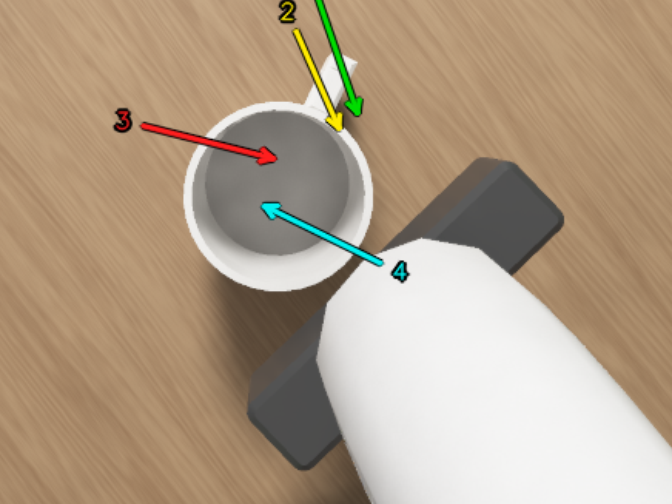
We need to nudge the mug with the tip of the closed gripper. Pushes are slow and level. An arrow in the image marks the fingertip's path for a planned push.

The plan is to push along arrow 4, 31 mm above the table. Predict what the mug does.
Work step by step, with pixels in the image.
The push goes from [380, 263] to [264, 205].
In the image, it goes mostly left.
The center of mass is at [283, 176].
The push's line passes below the center of mass.
Pushing left, below the center of mass, turns it clockwise.
Answer: It slides, and turns clockwise by about 25° (seen from above).
